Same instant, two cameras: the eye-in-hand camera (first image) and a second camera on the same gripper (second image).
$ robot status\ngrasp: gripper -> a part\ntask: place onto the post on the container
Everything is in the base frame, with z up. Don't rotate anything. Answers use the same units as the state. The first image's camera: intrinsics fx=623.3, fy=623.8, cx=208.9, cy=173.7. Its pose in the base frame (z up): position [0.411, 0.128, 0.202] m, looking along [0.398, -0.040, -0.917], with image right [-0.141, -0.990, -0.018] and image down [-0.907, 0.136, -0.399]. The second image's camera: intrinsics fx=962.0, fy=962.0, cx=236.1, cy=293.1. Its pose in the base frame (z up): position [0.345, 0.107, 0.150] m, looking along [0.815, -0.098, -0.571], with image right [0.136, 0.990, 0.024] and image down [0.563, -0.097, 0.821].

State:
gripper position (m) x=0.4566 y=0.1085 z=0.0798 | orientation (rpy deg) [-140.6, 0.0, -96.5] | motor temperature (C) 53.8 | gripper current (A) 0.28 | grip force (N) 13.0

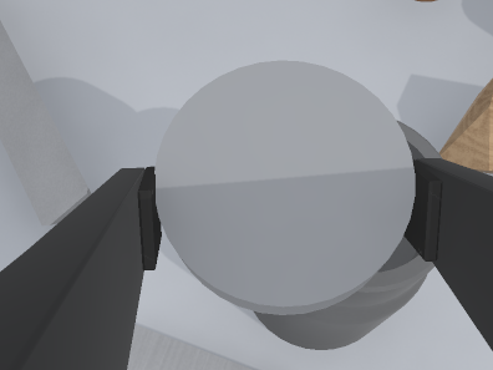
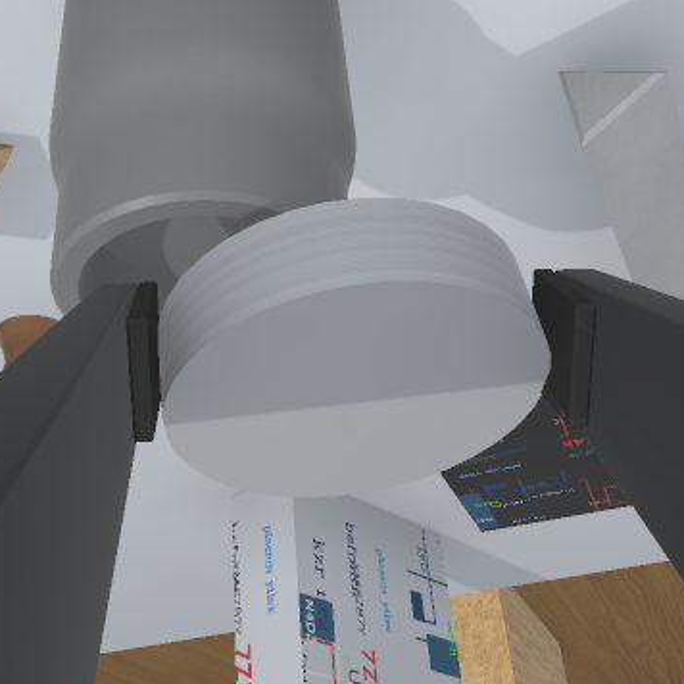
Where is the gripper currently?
x=0.4566 y=0.1085 z=0.0798

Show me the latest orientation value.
[-140.6, 0.0, -96.5]
